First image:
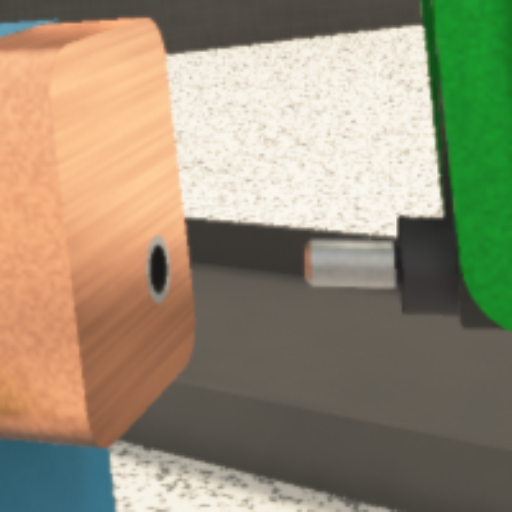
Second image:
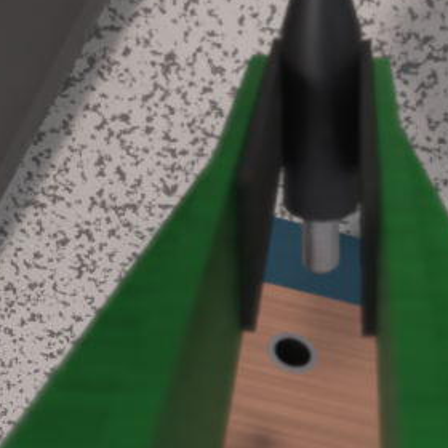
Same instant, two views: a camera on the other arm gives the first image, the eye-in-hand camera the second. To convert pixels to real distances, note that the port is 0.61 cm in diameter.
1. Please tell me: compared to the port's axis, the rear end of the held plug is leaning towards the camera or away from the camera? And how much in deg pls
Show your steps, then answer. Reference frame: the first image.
If it were straight, the held plug would be seen about 75° from end-on
It's seen about 89° from end-on
Its rear end leans 89 - 75 = 14° away from the camera, so its tip points towards the camera
Final answer: Away, 14°
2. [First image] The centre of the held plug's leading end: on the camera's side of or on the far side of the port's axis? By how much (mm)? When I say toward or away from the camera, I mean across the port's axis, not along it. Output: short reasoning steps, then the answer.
The first image: tip at (304, 262), port at (158, 269)
The second image: tip at (320, 265), port at (292, 352)
Let g be the gap along the axis, d the offset away from the first image's camera, and s the offset downward in the first image
s ≈ -1.2 mm
In the first image it looks 17.4 mm out along the axis: 0.93 g + 0.36 d = 17.4
In the second image it looks 0.2 mm across the axis (right is positive): -0.99 d + 0.15 s = 0.2
Solving: g = 18.9 mm, d = -0.4 mm
Final answer: Camera's side, 0.4 mm
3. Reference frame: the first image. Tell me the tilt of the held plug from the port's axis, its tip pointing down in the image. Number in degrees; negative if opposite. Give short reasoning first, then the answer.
Tip at (304, 262)
10 mm back along its center line: (391, 264)
If it were straight, that would be at (390, 264)
The difference has a component of 0.1 px down in the image
At about 8.82 px/mm, that's 0.1 / 8.82 = 0.0 mm
Its rear end leans asin(0.0 / 10) = 0° that way
Final answer: 0
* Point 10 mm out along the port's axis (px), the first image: (234, 270)
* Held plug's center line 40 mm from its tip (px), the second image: (320, 14)
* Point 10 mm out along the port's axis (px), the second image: (307, 304)
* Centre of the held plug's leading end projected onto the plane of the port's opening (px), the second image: (292, 358)
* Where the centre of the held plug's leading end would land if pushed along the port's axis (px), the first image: (157, 259)
